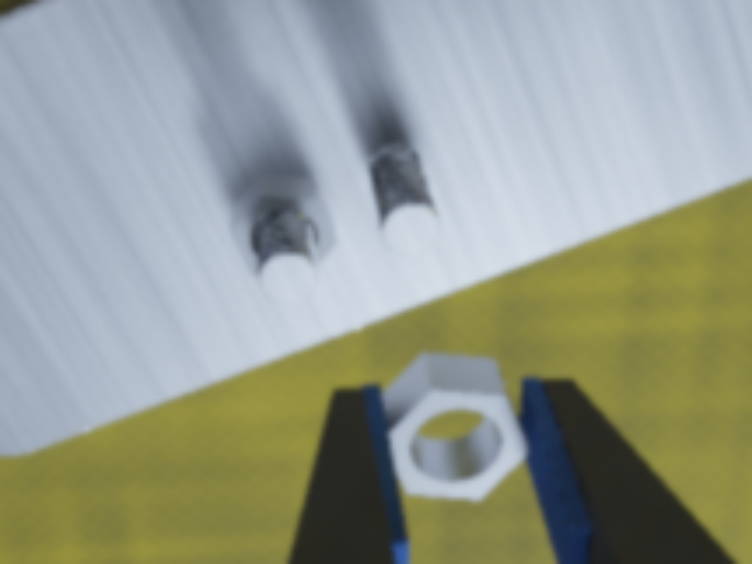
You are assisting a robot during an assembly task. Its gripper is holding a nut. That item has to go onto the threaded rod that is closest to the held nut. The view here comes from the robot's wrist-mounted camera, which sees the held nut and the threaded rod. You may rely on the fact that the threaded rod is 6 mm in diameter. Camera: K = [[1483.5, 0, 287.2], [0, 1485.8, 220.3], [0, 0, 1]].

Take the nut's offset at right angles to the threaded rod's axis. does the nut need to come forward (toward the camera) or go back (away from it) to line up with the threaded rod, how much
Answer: back, 3 mm
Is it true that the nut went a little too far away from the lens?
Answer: No
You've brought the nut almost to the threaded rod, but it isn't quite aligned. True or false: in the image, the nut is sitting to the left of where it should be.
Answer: True
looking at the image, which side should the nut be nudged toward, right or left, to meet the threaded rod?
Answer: right
